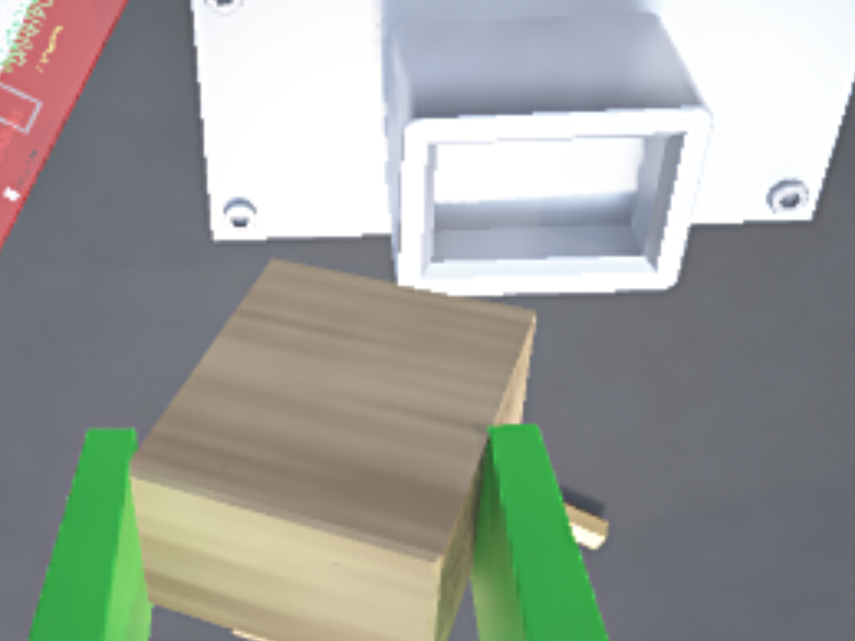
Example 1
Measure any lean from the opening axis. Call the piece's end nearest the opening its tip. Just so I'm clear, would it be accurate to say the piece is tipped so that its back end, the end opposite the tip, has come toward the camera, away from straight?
Yes
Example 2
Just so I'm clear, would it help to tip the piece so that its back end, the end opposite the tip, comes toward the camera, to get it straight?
No
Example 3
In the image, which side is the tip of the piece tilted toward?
Right
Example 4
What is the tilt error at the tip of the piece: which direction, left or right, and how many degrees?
Right, 20°
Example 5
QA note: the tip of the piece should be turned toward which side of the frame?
Left
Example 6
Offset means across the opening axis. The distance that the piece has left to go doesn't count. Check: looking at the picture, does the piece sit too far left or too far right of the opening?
Too far left
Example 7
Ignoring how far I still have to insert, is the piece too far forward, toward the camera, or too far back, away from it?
It's too far forward.
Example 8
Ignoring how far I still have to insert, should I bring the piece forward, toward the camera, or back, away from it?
I should bring it back.
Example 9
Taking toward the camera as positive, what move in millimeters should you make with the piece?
-13.8 mm
